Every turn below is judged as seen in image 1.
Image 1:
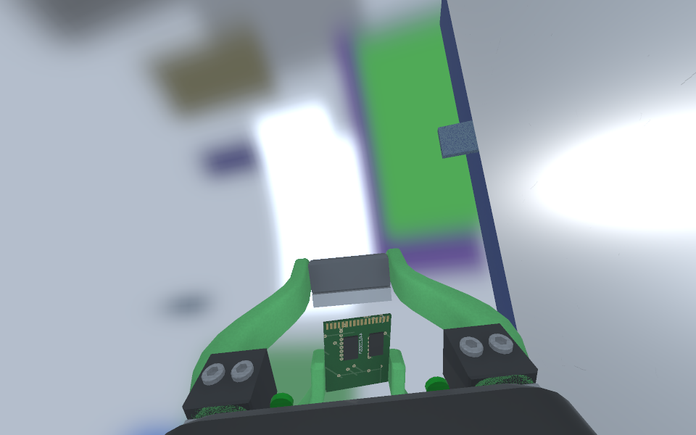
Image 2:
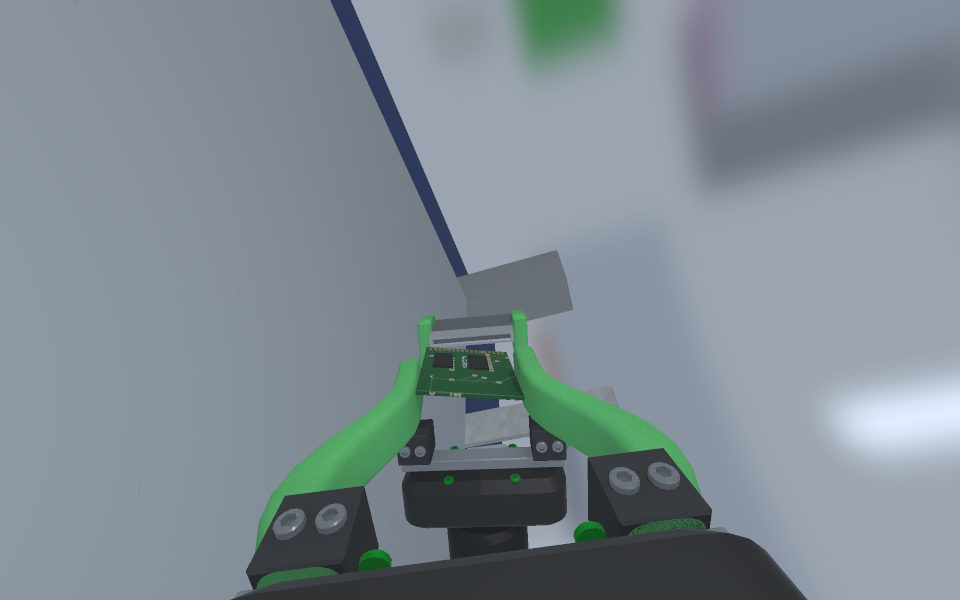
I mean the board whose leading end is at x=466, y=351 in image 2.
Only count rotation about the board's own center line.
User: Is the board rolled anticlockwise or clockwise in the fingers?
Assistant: anticlockwise

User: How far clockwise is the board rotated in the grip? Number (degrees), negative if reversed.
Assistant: -11
